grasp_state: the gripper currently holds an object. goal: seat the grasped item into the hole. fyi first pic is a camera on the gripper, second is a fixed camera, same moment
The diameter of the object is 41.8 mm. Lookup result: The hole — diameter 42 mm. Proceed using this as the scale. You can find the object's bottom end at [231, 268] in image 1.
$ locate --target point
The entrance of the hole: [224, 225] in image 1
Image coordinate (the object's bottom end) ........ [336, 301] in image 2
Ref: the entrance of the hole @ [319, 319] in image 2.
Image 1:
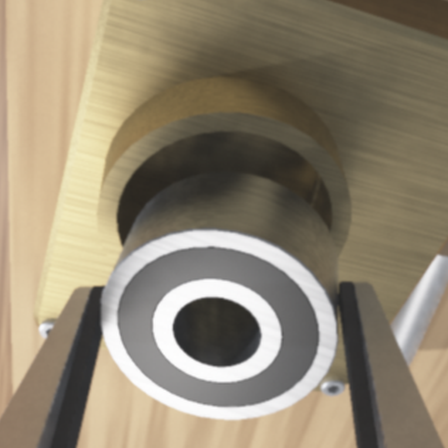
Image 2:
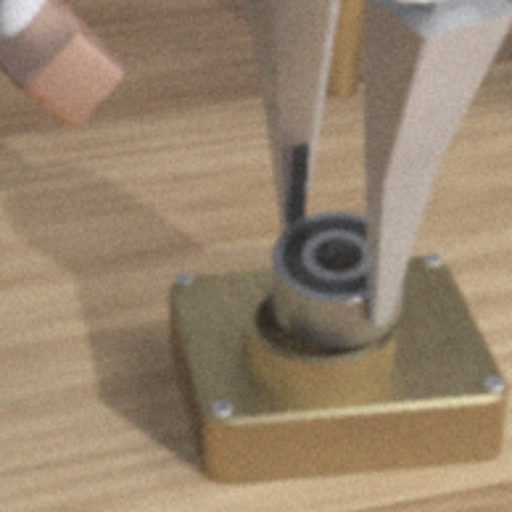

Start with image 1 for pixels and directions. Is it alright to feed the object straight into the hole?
No. Tilt the object's rear end 9° right and 8° away from the camera, pivoting on its leading end. Move the object 0.9 mm left and 7.2 mm toward the camera. Then guide it straight in.
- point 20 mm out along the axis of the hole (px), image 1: [227, 295]
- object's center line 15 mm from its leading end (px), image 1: [221, 313]
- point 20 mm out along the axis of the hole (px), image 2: [321, 268]
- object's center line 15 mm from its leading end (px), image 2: [337, 268]
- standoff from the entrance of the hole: 4.4 mm
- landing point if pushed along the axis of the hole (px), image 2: [336, 312]
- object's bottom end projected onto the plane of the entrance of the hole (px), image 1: [230, 253]
